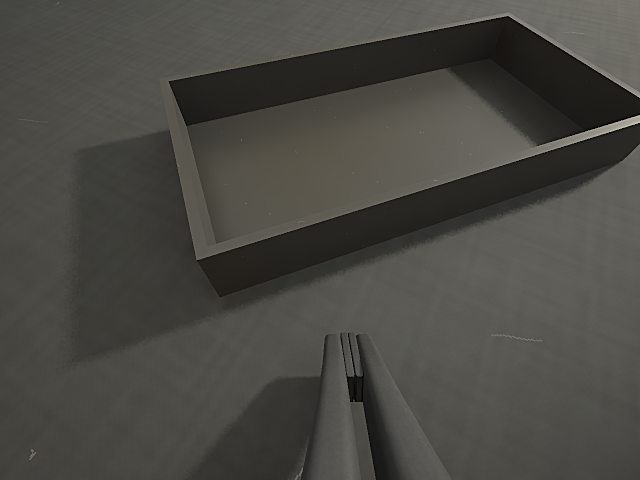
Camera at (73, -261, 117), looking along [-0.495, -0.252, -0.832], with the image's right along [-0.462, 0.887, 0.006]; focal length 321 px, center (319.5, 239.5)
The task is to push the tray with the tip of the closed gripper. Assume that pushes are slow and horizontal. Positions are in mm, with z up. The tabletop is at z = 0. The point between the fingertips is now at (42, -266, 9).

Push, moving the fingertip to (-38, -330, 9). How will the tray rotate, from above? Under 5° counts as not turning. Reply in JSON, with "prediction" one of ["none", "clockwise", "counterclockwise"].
{"prediction": "clockwise"}

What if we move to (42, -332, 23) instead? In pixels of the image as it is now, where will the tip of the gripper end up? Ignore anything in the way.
(176, 242)

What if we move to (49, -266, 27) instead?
(342, 347)

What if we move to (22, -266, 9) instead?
(370, 295)
